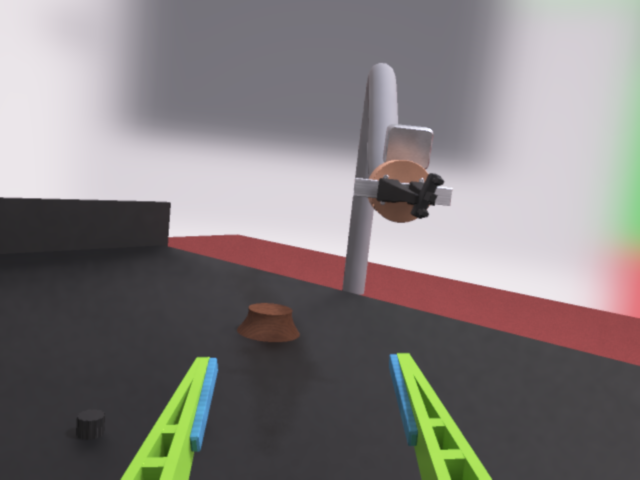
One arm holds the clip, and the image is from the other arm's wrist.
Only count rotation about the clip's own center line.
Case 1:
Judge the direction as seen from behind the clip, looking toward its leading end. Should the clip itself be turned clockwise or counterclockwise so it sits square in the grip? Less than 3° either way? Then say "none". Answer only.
Clockwise

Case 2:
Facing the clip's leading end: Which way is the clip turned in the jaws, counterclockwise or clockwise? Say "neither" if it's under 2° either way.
Clockwise

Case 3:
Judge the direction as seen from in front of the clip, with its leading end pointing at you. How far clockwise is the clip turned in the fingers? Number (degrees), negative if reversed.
+17.8
